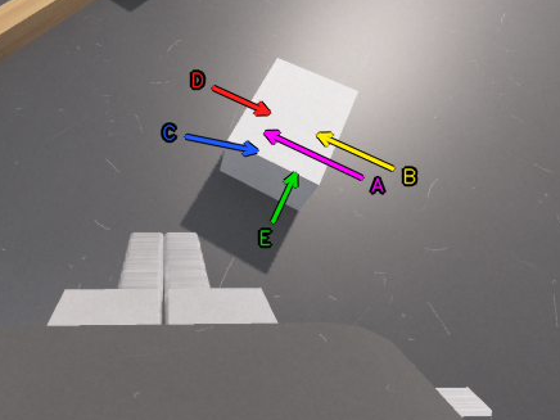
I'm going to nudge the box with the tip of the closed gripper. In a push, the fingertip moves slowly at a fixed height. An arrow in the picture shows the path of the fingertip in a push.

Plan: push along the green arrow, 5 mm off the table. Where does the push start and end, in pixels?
From [273, 221] to [294, 174]

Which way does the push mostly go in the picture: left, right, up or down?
up

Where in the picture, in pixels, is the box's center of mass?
[287, 131]

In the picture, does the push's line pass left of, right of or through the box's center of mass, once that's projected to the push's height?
Right of it

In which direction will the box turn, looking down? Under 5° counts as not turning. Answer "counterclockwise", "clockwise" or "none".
counterclockwise
